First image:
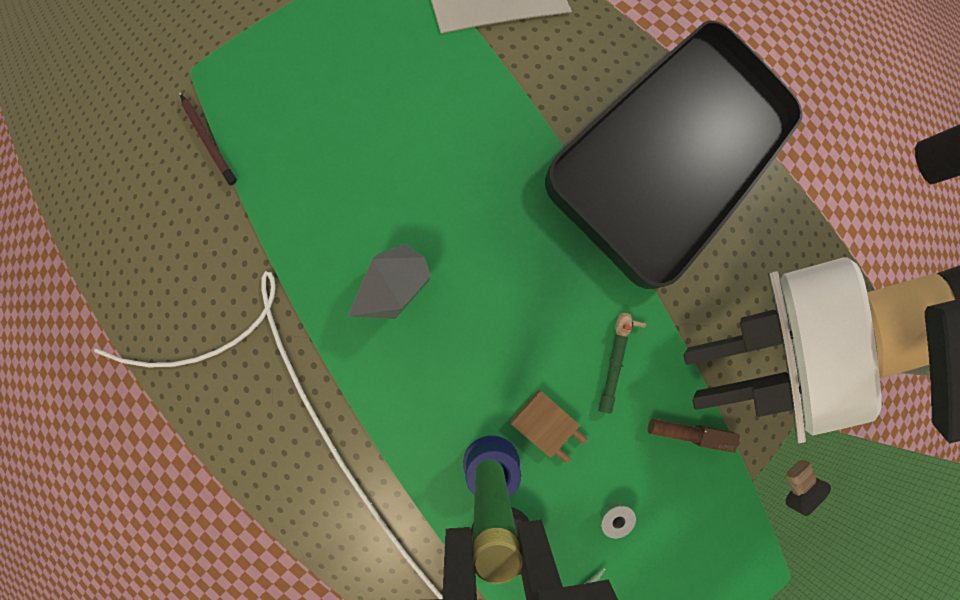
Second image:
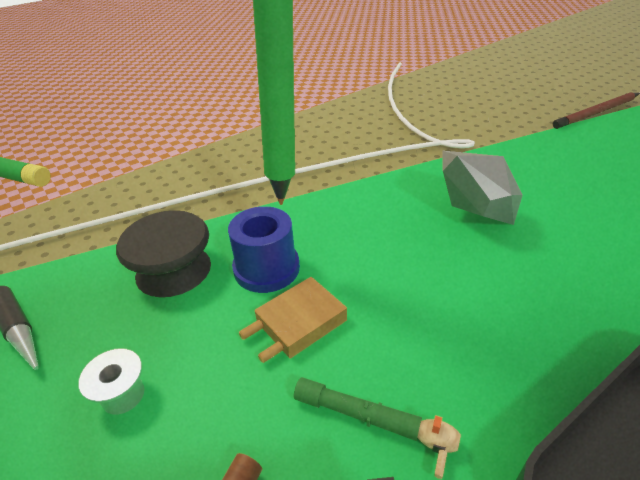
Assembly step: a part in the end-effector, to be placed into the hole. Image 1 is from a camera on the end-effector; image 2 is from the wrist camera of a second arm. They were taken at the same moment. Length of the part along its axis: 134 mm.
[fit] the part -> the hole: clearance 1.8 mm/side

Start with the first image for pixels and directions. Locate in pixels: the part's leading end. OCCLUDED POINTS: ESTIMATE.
(488, 464)

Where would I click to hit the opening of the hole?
(493, 477)

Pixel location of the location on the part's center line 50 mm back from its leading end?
(490, 488)

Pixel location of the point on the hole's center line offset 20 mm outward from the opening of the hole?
(495, 488)

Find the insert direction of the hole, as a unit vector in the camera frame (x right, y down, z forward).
[-0.03, 0.06, 1.00]

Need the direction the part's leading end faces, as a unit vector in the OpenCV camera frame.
[-0.01, 0.12, 0.99]

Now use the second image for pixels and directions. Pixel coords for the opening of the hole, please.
(259, 224)

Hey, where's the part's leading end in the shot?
(281, 204)

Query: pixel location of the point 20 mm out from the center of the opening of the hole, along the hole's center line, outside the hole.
(254, 193)

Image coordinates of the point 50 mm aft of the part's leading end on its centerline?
(277, 113)

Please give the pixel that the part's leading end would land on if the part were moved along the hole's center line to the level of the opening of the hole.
(283, 222)

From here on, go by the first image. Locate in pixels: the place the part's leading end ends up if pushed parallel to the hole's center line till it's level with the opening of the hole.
(488, 459)

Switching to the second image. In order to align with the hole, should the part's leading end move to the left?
yes

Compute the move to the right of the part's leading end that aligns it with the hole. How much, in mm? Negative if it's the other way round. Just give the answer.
-12.6

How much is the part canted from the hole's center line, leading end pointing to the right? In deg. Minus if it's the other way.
-3.6

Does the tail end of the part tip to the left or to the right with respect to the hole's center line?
right

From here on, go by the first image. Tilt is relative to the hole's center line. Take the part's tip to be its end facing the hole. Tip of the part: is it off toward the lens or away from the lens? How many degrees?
Away from the lens, 3.6°

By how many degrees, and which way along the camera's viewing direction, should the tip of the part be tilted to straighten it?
3.6° toward the camera
